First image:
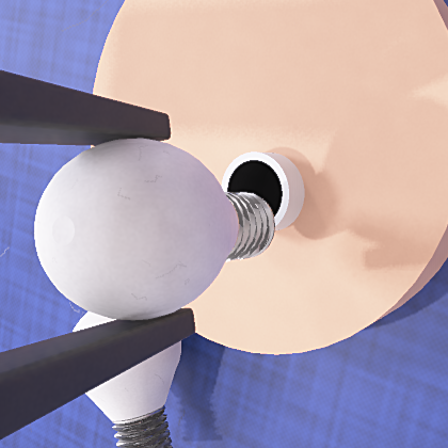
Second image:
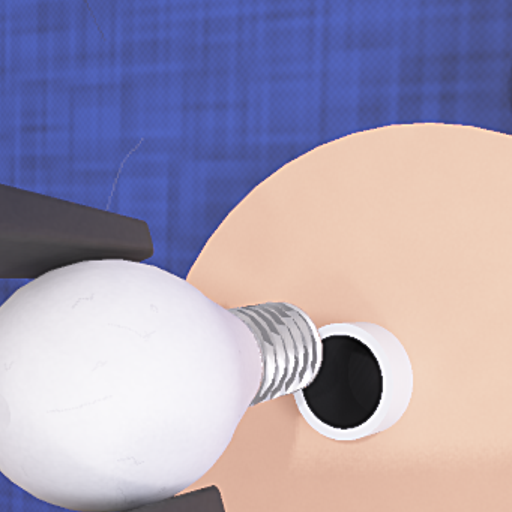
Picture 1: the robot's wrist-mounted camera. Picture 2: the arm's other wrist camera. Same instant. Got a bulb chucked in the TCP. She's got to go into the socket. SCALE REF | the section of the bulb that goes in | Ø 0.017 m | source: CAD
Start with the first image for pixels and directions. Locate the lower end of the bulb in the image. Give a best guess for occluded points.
(247, 225)
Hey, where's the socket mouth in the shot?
(254, 193)
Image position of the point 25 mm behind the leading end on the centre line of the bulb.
(182, 227)
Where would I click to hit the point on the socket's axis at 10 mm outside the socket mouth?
(230, 194)
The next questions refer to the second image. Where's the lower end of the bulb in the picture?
(286, 346)
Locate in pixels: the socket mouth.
(341, 382)
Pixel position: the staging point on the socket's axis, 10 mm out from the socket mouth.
(310, 387)
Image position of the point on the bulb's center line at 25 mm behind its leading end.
(182, 370)
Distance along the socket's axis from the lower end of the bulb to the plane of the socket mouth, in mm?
9 mm
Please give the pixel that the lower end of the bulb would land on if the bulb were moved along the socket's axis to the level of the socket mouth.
(314, 344)
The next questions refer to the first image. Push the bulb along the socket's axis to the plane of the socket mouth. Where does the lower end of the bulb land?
(268, 222)
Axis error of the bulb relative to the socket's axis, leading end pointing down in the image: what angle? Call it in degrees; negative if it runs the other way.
4
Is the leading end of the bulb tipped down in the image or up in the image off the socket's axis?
Down
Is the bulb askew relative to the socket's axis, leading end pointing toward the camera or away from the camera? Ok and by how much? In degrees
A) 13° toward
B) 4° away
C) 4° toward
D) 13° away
B
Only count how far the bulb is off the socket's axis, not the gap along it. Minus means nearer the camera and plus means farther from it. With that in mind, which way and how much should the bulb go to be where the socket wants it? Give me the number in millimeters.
+3 mm
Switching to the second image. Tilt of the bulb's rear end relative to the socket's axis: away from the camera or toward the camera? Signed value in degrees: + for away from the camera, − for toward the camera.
3
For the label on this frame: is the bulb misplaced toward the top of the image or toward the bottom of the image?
Top
